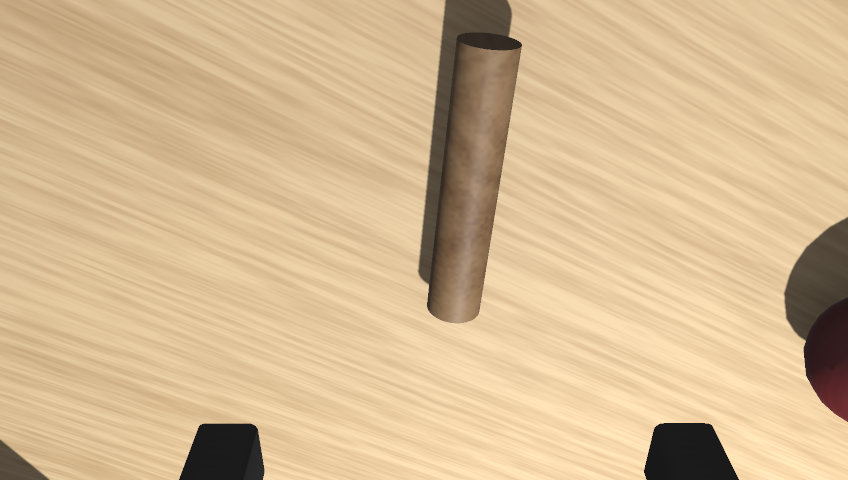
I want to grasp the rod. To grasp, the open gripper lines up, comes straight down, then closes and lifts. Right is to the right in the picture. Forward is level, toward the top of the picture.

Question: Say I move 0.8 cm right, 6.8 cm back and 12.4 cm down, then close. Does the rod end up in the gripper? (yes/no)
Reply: no

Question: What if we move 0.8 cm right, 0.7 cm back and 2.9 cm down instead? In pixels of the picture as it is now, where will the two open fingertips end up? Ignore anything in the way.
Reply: (334, 365) and (643, 365)
